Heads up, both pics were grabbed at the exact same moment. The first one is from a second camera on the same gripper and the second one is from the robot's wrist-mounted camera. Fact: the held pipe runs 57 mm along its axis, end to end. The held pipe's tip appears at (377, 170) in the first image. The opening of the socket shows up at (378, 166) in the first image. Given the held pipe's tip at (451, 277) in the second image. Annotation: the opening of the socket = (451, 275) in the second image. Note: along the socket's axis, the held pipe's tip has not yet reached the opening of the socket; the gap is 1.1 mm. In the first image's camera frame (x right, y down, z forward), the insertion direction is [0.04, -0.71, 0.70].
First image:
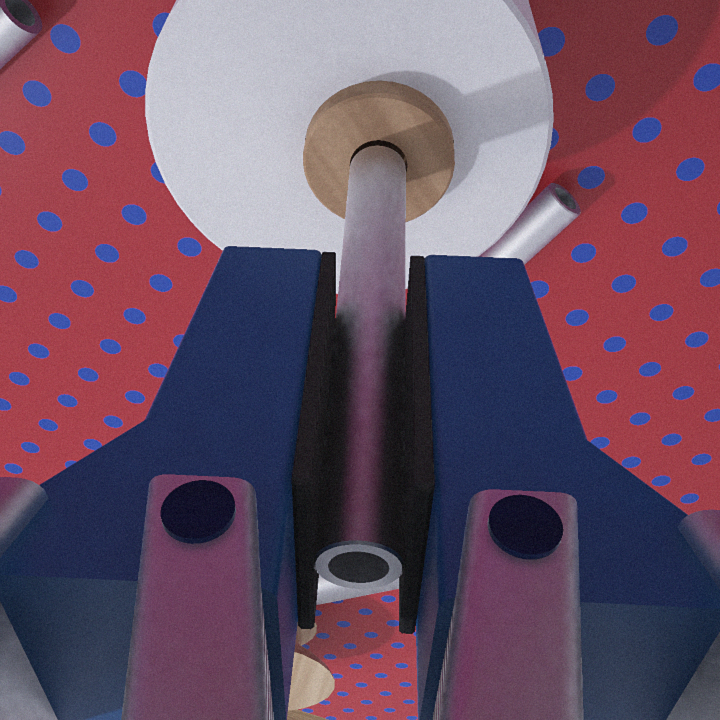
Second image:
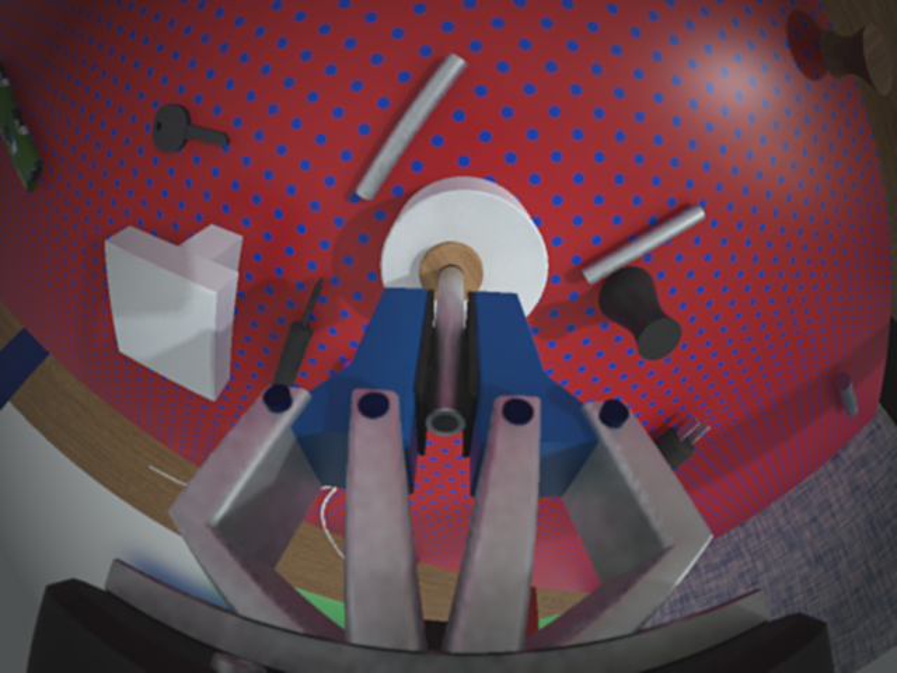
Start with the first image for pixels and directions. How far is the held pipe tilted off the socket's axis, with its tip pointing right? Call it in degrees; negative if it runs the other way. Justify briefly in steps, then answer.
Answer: Tip at (377, 170)
50 mm back along its center line: (362, 492)
If it were straight, that would be at (363, 492)
The difference has a component of 1.6 px left
At about 11.79 px/mm, that's 1.6 / 11.79 = 0.1 mm
Its back end leans asin(0.1 / 50) = 0° that way
=> 0
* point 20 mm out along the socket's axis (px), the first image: (374, 262)
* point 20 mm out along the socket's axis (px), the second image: (449, 309)
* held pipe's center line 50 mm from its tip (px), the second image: (446, 395)
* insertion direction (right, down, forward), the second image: [0.03, -0.58, 0.81]
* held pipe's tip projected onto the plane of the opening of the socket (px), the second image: (451, 275)
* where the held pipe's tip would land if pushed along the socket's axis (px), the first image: (377, 166)
